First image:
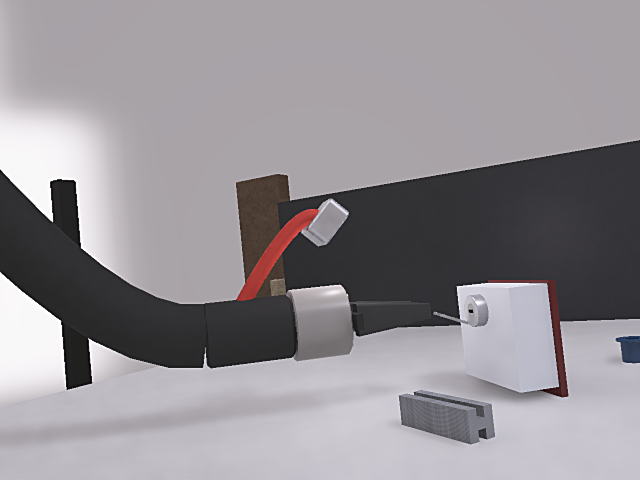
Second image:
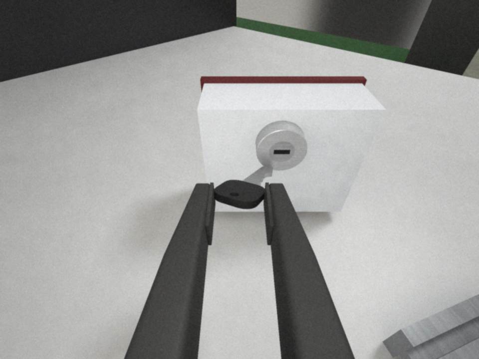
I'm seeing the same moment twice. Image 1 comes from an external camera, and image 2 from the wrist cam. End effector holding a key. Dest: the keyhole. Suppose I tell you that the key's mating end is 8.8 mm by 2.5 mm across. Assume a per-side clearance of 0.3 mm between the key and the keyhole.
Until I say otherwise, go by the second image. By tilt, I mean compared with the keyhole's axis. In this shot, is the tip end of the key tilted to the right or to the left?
It's tilted to the right.

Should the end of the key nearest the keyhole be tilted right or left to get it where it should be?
left

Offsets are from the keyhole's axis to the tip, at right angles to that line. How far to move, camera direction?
10 mm toward the camera.

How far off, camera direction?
10 mm too far from the camera.

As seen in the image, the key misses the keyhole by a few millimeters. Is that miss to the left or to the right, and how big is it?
To the left, 8 mm

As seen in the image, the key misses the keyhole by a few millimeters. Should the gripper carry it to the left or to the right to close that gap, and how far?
To the right, 8 mm

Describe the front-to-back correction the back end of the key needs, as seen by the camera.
Leaning away from the camera

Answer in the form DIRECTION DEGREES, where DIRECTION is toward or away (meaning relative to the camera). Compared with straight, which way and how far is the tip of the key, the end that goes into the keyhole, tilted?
away 29

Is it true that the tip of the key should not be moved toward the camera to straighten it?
No
